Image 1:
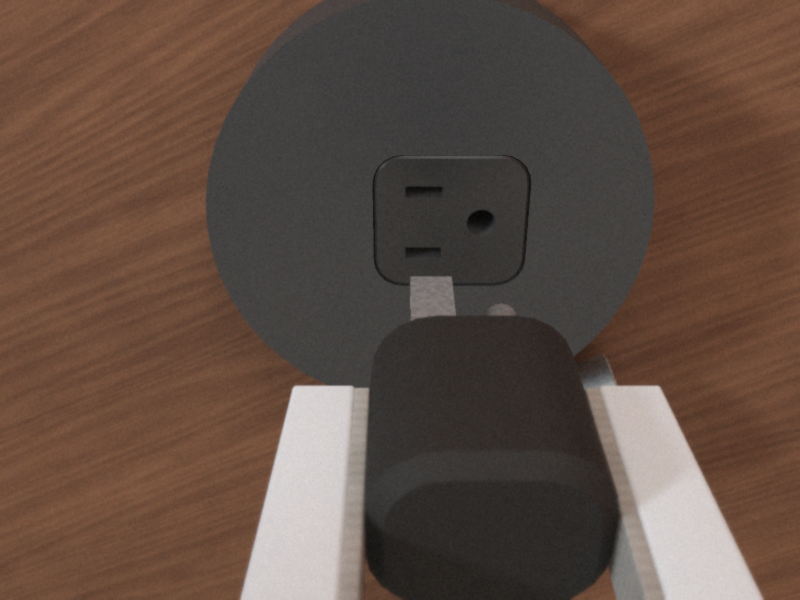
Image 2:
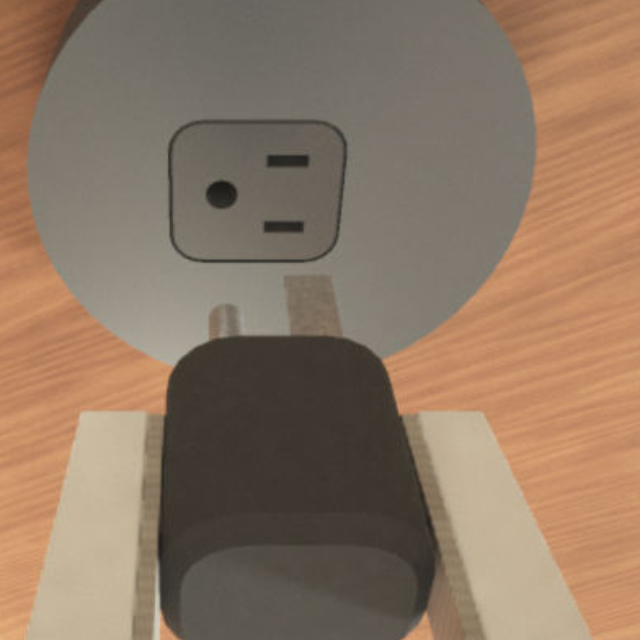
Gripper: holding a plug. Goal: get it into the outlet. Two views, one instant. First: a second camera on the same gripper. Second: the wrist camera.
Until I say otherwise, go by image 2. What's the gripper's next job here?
It's lined up and straight, so guide it straight in.
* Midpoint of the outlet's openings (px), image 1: (450, 223)
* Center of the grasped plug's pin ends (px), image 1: (462, 315)
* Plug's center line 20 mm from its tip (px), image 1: (472, 389)
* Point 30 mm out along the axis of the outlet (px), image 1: (460, 299)
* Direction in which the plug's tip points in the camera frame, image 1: [0.00, -0.50, 0.87]
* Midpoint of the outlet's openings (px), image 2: (255, 194)
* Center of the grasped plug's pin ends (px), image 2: (267, 315)
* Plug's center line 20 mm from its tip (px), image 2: (277, 410)
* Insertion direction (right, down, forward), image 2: [0.00, -0.60, 0.80]
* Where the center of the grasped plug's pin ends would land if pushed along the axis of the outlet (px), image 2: (255, 194)
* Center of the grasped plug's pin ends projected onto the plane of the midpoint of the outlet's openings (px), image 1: (451, 223)
